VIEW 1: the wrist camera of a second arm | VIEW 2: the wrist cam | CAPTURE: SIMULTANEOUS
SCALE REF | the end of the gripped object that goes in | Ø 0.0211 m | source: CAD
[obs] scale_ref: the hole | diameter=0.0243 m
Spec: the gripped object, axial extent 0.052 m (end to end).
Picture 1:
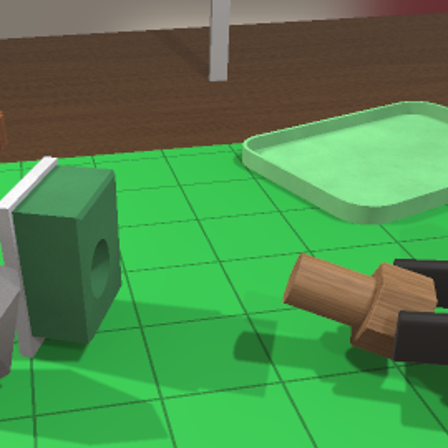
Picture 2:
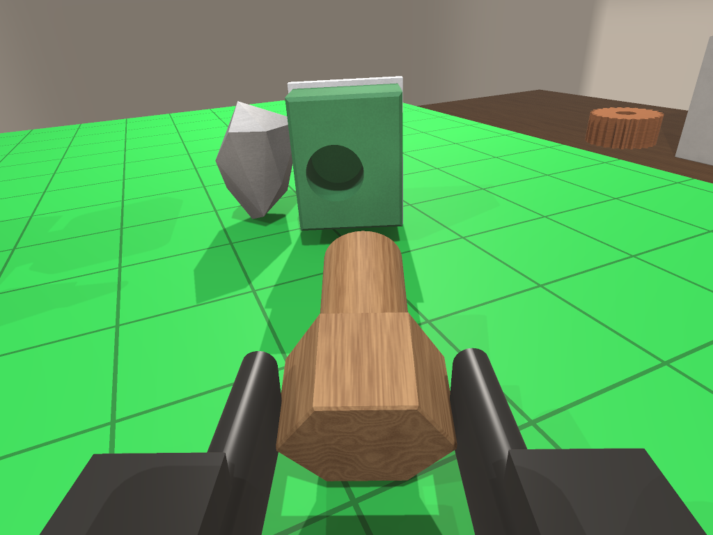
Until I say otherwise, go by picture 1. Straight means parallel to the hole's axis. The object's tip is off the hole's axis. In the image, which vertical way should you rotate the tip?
Down

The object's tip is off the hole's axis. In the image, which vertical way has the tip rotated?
Up

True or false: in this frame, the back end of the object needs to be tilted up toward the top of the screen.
True

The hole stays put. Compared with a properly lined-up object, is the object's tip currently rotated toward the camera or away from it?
The tip is rotated 8° toward the camera.

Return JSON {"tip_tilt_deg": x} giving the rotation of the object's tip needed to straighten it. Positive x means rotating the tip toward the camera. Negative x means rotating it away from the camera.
{"tip_tilt_deg": -8}

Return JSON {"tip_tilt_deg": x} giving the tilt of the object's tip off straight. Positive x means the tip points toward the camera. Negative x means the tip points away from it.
{"tip_tilt_deg": 8}

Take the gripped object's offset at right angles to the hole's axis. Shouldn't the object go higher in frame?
No

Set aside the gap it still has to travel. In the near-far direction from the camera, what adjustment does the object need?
Move it nearer the camera.
